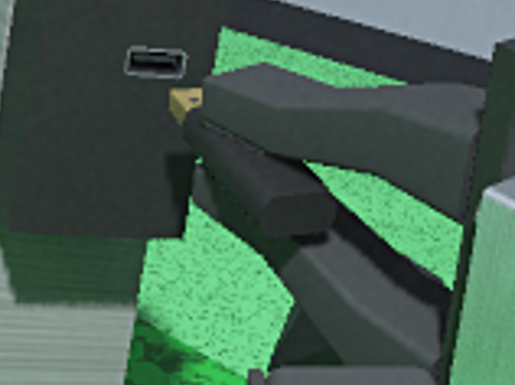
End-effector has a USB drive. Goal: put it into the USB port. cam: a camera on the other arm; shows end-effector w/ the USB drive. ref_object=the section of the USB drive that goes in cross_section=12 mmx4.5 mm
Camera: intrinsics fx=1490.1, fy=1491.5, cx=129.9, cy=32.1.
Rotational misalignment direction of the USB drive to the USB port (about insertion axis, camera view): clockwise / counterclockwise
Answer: counterclockwise

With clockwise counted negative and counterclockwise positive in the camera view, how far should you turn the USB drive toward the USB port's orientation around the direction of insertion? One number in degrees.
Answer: -8°

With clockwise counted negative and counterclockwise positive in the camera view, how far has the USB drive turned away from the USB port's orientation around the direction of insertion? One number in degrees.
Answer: +8°

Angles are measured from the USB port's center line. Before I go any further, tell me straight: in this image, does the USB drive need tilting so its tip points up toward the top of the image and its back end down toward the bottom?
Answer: No

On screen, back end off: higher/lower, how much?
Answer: Lower, 8°

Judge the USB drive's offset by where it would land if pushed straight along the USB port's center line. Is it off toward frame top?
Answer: No

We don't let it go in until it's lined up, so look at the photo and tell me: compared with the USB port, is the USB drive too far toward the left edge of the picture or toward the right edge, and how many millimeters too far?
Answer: Toward the right edge, 3.2 mm

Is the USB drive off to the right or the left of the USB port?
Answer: It's off to the right.

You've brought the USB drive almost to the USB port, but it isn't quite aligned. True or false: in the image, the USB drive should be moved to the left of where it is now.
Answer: True
